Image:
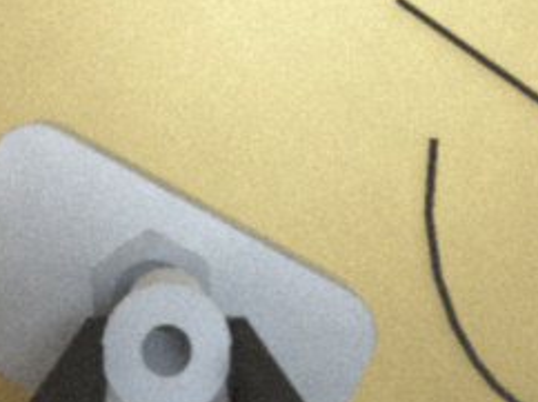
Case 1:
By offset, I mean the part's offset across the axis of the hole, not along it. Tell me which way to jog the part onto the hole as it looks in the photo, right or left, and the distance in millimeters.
Left, 3.3 millimeters
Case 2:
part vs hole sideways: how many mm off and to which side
3.3 mm, right
